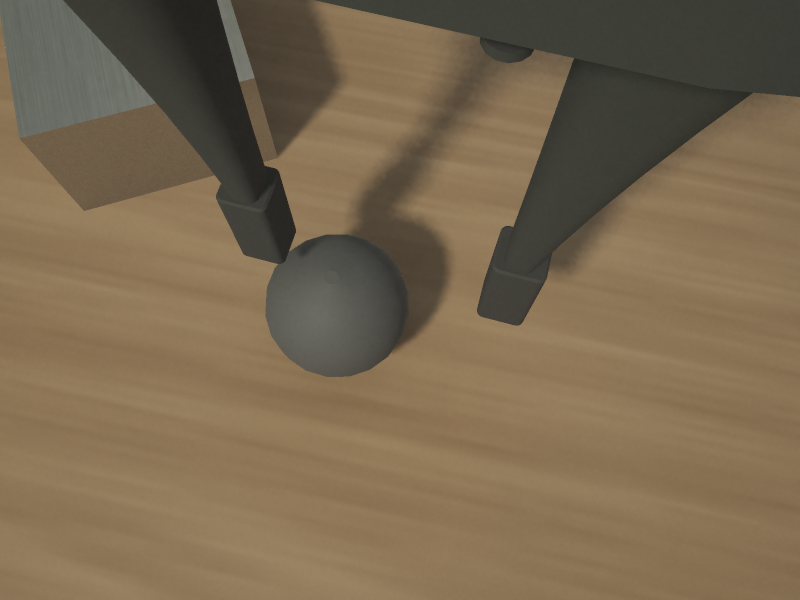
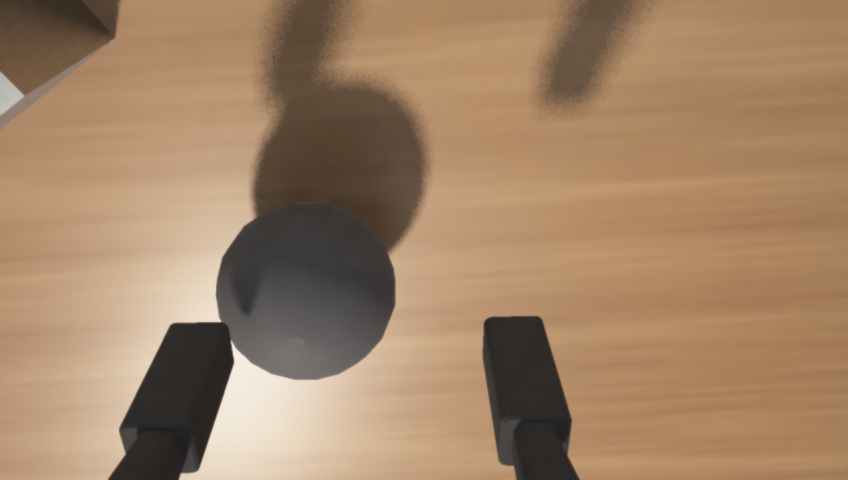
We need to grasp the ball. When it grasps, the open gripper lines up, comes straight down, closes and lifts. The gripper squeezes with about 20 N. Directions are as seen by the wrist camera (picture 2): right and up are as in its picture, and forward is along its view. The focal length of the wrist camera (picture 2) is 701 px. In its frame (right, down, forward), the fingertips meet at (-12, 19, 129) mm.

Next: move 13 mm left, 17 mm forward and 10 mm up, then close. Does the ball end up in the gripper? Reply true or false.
true
